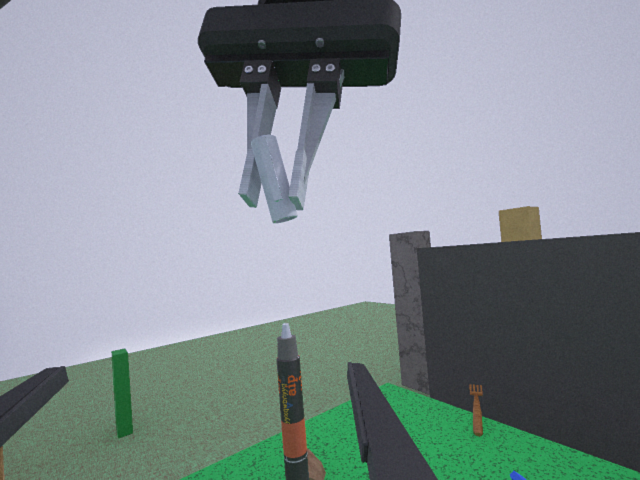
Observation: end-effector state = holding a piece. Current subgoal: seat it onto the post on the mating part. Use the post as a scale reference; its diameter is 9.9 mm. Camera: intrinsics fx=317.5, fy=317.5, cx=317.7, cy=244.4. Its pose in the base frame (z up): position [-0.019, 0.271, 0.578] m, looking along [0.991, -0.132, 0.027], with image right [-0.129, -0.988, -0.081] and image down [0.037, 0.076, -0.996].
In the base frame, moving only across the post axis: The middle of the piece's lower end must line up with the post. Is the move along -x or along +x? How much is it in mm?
Can't tell exactly from this view: somewhere between 15.0 mm -x and 5.0 mm -x. I'd look again from closer, or from another side.

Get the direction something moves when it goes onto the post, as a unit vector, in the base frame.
[0.00, 0.00, -1.00]

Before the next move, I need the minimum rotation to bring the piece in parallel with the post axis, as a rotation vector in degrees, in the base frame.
[11, -3, 0]

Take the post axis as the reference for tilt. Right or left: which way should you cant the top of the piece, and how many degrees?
Right, 11 degrees

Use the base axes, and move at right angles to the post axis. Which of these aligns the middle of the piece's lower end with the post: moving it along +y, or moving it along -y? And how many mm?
+y, 4.4 mm

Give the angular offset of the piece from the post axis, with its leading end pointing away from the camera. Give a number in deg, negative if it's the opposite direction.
-3

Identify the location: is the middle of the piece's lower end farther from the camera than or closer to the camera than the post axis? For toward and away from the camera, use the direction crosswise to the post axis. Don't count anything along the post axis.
farther

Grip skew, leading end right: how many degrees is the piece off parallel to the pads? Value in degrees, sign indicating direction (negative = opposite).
20

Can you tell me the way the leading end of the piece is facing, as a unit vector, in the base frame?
[-0.05, -0.18, -0.98]
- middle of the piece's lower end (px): (285, 219)
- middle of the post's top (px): (285, 324)
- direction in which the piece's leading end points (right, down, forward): [0.27, 0.96, -0.05]
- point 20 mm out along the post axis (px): (282, 282)
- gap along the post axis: 52.1 mm
